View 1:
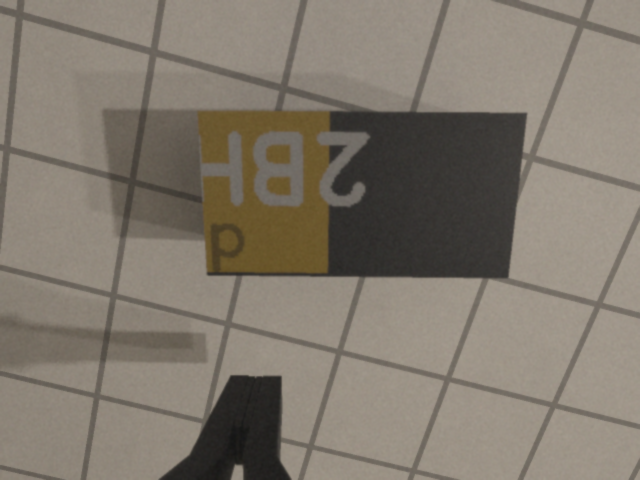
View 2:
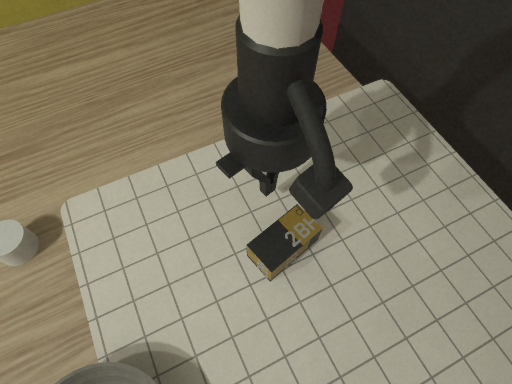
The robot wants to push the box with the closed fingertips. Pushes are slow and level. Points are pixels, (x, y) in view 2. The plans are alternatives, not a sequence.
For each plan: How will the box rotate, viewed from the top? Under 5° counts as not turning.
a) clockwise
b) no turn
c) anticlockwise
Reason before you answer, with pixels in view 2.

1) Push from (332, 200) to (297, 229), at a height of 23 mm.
Center of mass: (283, 242)
Looking along the push, its line passes 1 mm left of the center of mass.
That leaves almost no lever to turn it.
Answer: b

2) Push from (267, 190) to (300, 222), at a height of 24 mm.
Center of mass: (283, 242)
Looking along the push, its line passes 25 mm left of the center of mass.
Pushing on the left turns it clockwise.
Answer: a

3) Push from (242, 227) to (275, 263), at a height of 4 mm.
Center of mass: (283, 242)
Looking along the push, its line passes 18 mm right of the center of mass.
Pushing on the right turns it counterclockwise.
Answer: c

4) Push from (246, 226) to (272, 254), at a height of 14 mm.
Center of mass: (283, 242)
Looking along the push, its line passes 17 mm right of the center of mass.
Pushing on the right turns it counterclockwise.
Answer: c

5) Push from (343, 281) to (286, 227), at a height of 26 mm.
Center of mass: (283, 242)
Looking along the push, its line passes 10 mm right of the center of mass.
Pushing on the right turns it counterclockwise.
Answer: c
